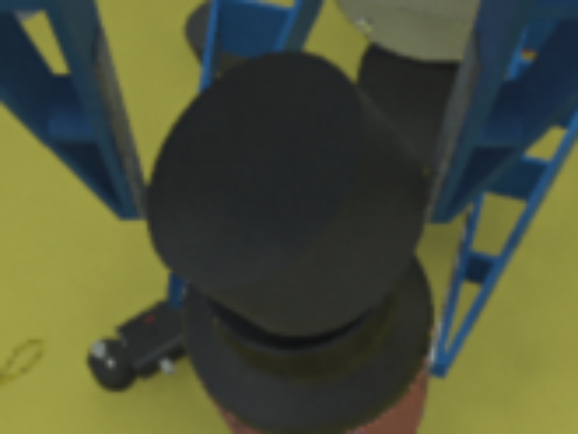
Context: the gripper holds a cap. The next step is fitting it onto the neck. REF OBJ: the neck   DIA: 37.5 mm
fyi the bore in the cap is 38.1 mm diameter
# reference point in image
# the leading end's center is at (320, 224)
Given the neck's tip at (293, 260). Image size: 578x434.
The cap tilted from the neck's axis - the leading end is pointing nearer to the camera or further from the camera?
nearer

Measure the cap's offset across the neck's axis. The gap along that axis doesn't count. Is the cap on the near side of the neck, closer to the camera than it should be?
Yes

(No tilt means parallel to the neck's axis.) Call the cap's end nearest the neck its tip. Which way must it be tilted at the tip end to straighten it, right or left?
left
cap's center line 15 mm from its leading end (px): (273, 186)
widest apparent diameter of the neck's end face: 188 px
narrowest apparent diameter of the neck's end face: 171 px
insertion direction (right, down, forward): [0.11, 0.33, 0.94]
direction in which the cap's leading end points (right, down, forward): [0.54, 0.32, 0.78]
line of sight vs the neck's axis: 24°
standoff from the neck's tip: 17.1 mm
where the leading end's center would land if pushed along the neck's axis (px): (326, 264)
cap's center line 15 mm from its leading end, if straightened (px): (313, 183)
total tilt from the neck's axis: 26°
